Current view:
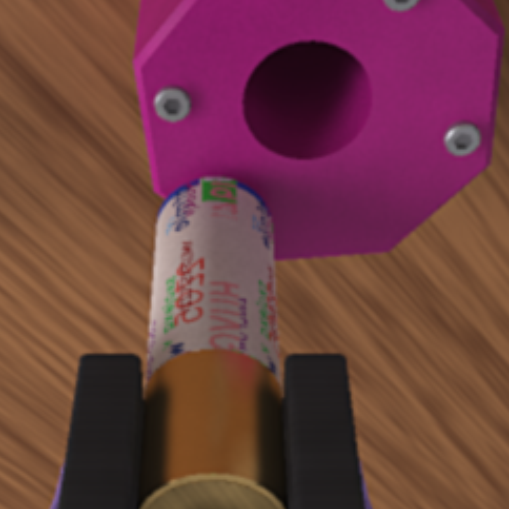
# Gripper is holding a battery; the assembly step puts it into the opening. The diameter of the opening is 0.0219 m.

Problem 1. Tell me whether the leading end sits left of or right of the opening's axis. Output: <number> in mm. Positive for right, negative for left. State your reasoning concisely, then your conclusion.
Leading end at [214, 225], opening at [307, 102]
Gap along the axis ≈ 1.9 mm
Pushed straight in, it lands at [214, 219]
Its miss has a component of 97.6 px left
Scale that way ≈ 5.68 px/mm
Offset = 97.6 / 5.68 = 17.2 mm
=> -17.2
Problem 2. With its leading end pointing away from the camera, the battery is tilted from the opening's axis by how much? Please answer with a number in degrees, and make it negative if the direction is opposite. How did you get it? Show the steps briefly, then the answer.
Leading end at [214, 225]
50 mm back along its center line: [213, 421]
If it were straight, that would be at [212, 421]
The difference has a component of 0.4 px away from the camera
At about 4.67 px/mm, that's 0.4 / 4.67 = 0.1 mm
Its rear end leans asin(0.1 / 50) = 0° that way
=> 0
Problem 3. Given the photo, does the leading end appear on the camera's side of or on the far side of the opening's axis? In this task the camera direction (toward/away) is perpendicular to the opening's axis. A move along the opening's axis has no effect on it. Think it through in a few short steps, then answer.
Leading end at [214, 225], opening at [307, 102]
Gap along the axis ≈ 1.9 mm
Pushed straight in, it lands at [214, 219]
Its miss has a component of 111.2 px away from the camera
Scale that way ≈ 4.96 px/mm
Offset = 111.2 / 4.96 = 22.4 mm
=> Far side
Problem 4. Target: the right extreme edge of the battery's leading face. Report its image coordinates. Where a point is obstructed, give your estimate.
[271, 222]
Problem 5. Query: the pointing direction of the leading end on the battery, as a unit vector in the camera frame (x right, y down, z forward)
[0.00, -0.72, 0.69]
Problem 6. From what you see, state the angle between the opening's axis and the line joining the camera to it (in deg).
29°
